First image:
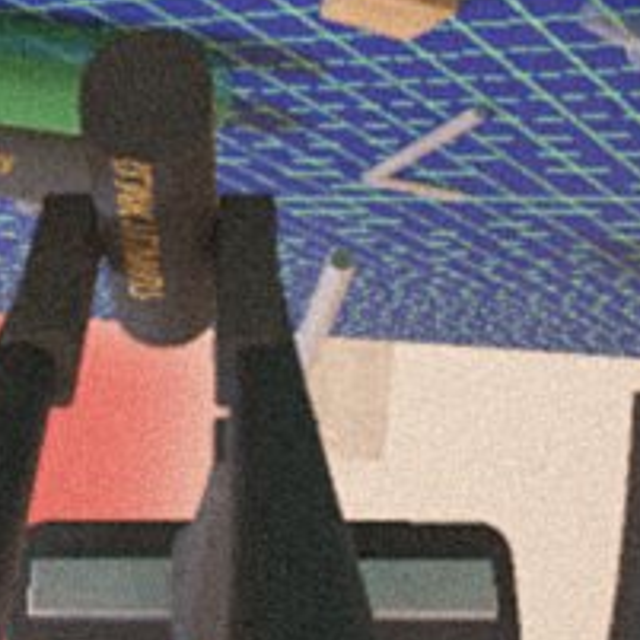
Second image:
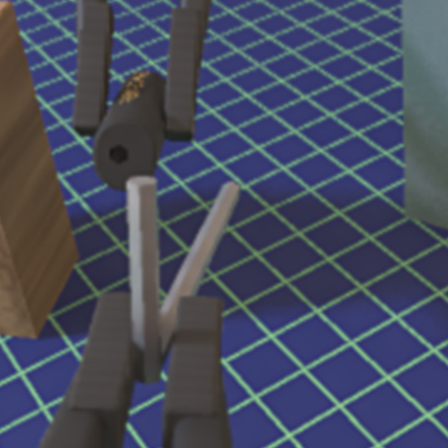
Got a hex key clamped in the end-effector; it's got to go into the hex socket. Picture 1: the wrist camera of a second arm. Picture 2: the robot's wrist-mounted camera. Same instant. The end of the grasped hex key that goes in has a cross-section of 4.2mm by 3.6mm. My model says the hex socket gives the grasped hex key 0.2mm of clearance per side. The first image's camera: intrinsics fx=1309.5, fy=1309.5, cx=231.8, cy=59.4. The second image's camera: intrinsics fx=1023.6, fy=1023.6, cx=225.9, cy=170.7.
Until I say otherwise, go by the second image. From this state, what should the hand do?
Swing the hex key's tail end 7° to the right, pivoting on its tip. Twist it 3° clockwise, as seen from its tail end. Shift the hex key 26 mm to the left and 1 mm nearer to the camera. Then guide it straight in.
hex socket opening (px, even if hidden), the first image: (158, 294)
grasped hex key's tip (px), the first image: (342, 259)
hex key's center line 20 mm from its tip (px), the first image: (317, 322)
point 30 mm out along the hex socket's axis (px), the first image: (168, 382)
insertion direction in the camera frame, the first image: [-0.01, -0.59, -0.81]
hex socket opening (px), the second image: (118, 154)
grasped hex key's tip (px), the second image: (231, 189)
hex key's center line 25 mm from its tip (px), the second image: (212, 230)
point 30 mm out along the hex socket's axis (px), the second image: (99, 201)
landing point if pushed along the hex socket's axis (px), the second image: (231, 187)
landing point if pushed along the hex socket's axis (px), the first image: (343, 253)
